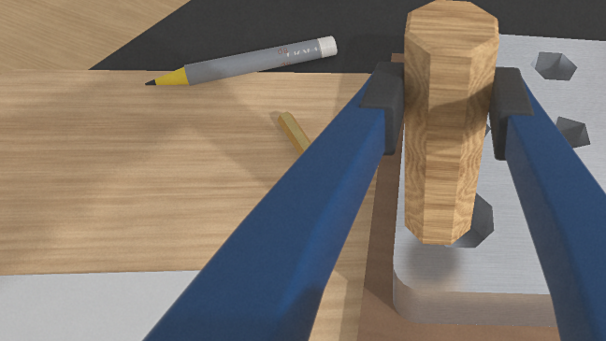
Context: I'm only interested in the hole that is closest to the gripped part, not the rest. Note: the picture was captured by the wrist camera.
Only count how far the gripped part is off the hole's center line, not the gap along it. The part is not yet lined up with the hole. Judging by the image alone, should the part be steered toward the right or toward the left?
Toward the right

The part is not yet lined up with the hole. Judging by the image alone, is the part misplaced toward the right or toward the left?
Toward the left

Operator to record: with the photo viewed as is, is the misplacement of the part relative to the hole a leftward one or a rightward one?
Leftward

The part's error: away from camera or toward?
Toward the camera.

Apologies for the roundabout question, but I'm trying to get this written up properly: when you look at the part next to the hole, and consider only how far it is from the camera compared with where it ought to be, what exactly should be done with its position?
Move it farther from the camera

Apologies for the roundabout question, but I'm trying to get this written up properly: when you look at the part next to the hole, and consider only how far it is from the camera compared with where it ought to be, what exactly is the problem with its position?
It's too close to the camera

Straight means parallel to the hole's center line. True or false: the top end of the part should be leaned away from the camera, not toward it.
False

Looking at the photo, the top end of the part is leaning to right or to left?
left
